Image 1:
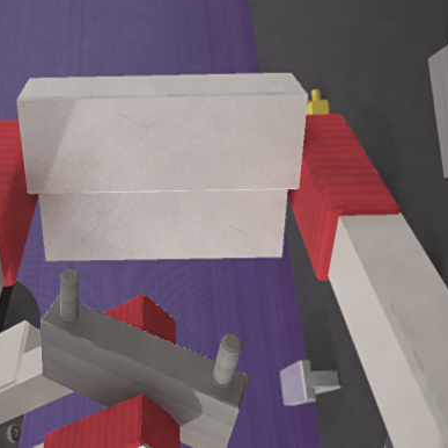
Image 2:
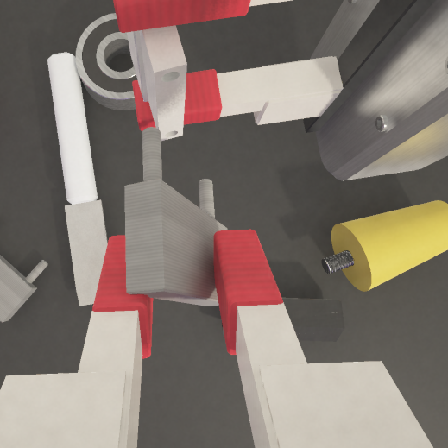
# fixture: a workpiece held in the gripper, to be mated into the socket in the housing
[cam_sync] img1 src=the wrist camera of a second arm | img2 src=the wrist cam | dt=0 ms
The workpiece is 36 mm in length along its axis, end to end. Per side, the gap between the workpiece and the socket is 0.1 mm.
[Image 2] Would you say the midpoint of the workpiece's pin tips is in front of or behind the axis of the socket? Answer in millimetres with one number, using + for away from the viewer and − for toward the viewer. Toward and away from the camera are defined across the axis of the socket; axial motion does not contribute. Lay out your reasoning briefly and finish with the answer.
Image 2: leading end at (182, 158), socket at (170, 109)
Image 1: leading end at (147, 306), socket at (163, 247)
Let g be the gap along the axis, d the offset away from image 2's camera, and s the offset to the right in image 2
s ≈ -0.7 mm
In image 2 it looks 12.3 mm out along the axis: 0.92 g + 0.39 d = 12.3
In image 1 it looks -3.2 mm across the axis (right is positive): 1.0 d - 0.09 s = -3.2
Solving: g = 14.8 mm, d = -3.3 mm
Final answer: -3.3
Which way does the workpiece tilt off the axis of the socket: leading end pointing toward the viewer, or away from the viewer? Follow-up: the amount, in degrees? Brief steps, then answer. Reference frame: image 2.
If it were straight, the workpiece would be seen about 73° from end-on
It's seen about 66° from end-on
Its rear end leans 73 - 66 = 7° toward the viewer, so its leading end points away from the viewer
Final answer: away, 7 deg
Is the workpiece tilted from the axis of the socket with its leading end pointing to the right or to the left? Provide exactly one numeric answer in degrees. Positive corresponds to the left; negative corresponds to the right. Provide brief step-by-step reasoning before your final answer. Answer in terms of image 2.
Leading end at (182, 158)
30 mm back along its center line: (188, 276)
If it were straight, that would be at (214, 273)
The difference has a component of 25.7 px to the left
At about 4.15 px/mm, that's 25.7 / 4.15 = 6.2 mm
Its rear end leans asin(6.2 / 30) = 12° that way, so its leading end points to the right
Final answer: -12
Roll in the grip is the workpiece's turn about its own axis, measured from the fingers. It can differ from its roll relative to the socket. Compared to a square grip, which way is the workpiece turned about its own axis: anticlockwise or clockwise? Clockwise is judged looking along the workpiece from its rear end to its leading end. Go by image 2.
anticlockwise
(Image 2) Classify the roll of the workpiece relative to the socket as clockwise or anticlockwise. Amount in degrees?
anticlockwise, 23 deg
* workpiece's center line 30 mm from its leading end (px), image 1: (136, 389)
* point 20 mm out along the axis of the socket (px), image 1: (164, 330)
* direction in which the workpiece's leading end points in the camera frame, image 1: [0.08, -0.80, -0.59]
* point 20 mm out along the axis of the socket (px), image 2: (191, 180)
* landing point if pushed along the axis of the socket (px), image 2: (166, 105)
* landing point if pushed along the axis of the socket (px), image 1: (145, 244)
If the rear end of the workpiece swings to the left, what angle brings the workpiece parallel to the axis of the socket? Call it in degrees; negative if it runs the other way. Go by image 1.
-6
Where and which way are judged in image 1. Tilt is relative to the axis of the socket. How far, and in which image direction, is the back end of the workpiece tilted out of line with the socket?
6° to the left
